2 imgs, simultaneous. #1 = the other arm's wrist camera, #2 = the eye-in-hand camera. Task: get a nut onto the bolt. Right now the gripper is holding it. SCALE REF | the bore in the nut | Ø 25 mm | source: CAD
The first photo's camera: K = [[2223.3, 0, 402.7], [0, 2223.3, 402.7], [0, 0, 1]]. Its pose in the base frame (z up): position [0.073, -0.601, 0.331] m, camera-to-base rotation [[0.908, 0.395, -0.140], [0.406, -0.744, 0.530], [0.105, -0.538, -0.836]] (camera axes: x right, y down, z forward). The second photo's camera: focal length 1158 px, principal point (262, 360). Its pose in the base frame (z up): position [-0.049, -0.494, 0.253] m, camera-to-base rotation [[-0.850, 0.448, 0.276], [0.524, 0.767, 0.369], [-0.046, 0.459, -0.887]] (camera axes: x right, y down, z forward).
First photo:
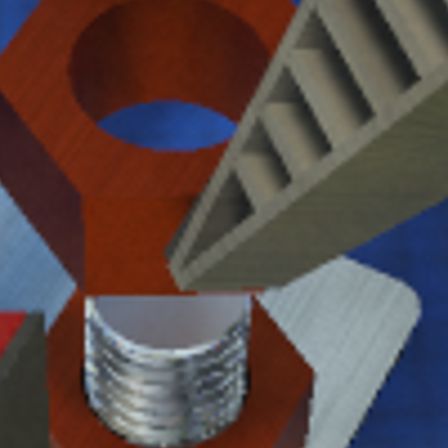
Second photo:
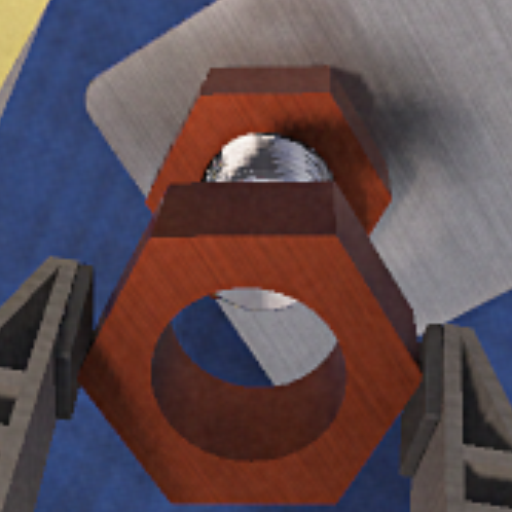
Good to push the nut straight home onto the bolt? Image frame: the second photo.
Yes. It's lined up and straight, so push it straight on.
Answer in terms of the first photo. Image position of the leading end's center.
(168, 175)
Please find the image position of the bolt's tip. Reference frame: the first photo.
(168, 285)
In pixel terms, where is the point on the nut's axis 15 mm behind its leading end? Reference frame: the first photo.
(170, 99)
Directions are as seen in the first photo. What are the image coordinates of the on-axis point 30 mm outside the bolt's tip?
(172, 148)
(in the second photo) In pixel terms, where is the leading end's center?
(256, 310)
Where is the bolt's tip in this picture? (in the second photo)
(261, 248)
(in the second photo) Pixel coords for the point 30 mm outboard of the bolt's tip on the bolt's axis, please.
(251, 329)
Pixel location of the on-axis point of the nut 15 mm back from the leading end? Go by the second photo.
(250, 358)
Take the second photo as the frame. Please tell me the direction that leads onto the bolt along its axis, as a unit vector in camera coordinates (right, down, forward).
[0.05, -0.46, 0.89]
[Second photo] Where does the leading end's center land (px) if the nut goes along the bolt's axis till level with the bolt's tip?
(264, 247)
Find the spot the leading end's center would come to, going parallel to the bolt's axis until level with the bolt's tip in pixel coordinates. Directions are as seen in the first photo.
(165, 284)
